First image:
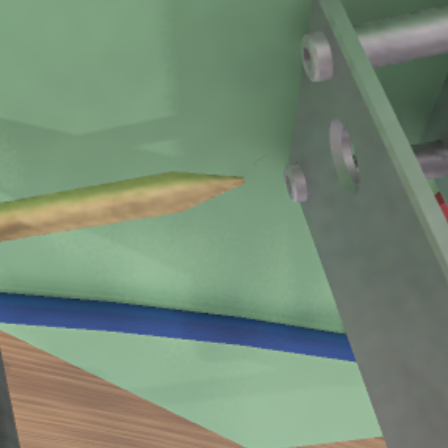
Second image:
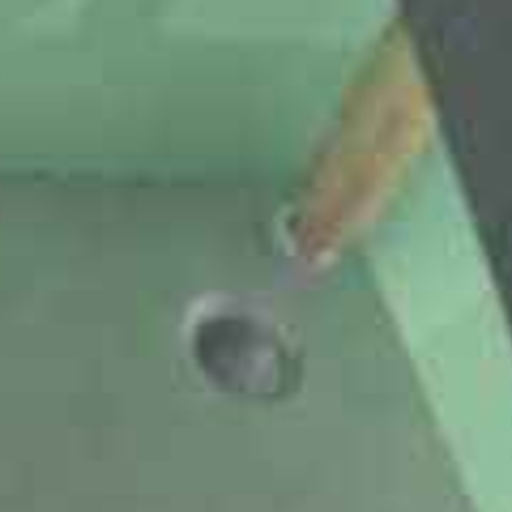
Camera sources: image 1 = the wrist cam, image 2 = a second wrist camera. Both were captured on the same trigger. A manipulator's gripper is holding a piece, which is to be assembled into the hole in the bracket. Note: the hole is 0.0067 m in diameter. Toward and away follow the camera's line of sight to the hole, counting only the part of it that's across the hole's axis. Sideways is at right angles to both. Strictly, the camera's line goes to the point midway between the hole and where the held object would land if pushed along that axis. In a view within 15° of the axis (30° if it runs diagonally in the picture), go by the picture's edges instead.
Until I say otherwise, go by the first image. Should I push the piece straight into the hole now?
Yes. It's lined up and straight, so push it straight in.
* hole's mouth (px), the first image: (343, 157)
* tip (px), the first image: (243, 180)
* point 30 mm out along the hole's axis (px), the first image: (74, 204)
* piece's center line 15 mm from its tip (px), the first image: (111, 202)
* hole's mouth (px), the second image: (243, 345)
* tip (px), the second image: (298, 266)
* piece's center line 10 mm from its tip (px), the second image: (351, 173)
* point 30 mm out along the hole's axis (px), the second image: (402, 66)
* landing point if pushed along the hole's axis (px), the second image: (247, 354)
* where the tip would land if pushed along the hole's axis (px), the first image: (346, 162)
